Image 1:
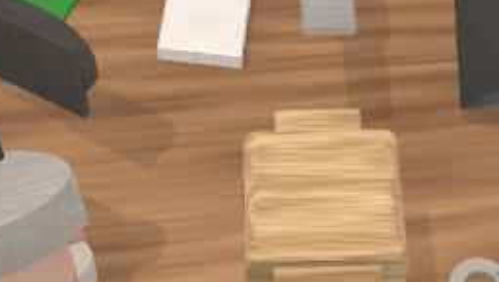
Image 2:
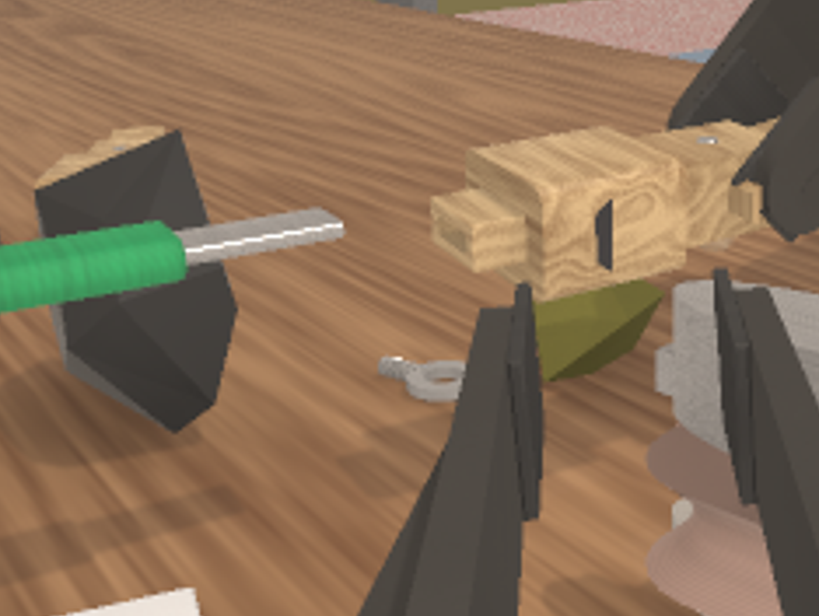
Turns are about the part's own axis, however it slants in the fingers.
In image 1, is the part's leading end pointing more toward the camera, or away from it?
away
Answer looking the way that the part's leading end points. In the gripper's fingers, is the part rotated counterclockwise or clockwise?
clockwise
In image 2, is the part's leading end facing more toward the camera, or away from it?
toward
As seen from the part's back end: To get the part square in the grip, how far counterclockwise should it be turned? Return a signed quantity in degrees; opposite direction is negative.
+4
